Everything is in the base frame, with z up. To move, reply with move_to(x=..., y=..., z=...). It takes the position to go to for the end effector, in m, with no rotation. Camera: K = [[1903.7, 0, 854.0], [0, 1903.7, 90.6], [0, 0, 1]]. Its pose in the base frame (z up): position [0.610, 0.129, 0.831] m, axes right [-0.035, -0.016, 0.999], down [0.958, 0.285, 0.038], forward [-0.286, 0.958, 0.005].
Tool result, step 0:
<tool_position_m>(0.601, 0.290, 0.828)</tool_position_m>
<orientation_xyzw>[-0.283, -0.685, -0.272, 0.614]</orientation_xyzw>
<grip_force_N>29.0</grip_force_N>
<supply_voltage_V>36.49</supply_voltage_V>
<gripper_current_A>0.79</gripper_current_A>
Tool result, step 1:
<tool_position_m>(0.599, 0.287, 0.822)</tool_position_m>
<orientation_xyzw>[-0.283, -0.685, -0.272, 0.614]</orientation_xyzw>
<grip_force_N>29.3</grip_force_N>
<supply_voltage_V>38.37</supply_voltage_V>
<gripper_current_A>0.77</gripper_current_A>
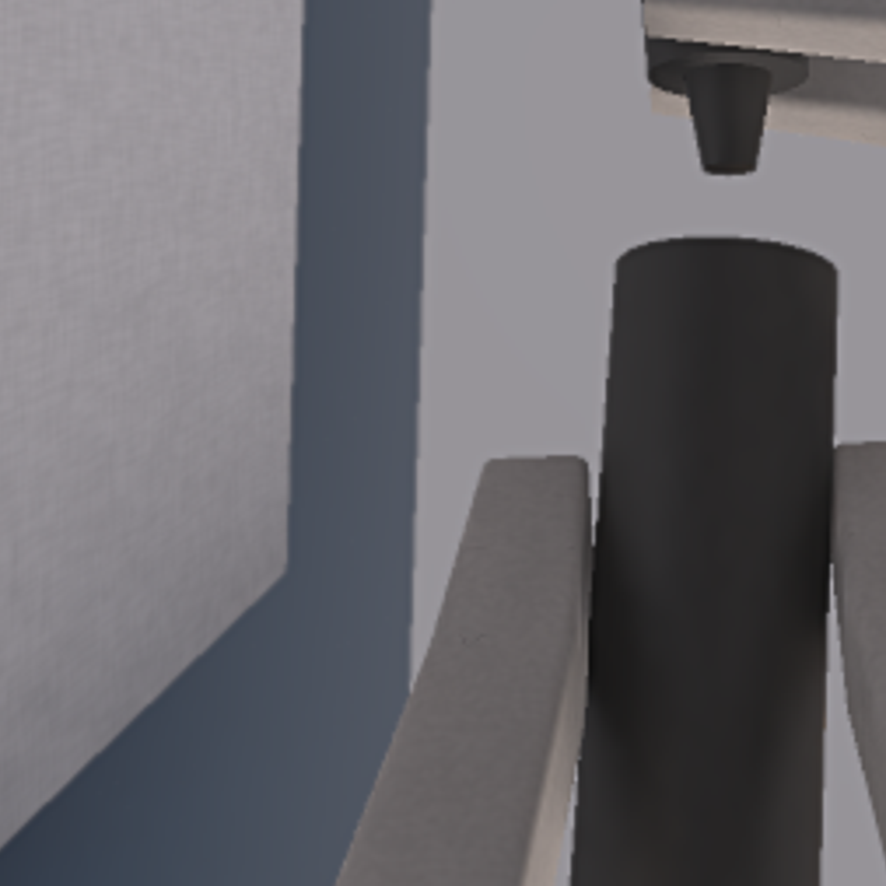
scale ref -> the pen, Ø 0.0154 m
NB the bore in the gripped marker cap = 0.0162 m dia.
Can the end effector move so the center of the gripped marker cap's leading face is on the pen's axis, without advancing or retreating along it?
move_to(x=0.599, y=0.287, z=0.822)

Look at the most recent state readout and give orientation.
[-0.283, -0.685, -0.272, 0.614]

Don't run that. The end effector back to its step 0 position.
move_to(x=0.601, y=0.290, z=0.828)
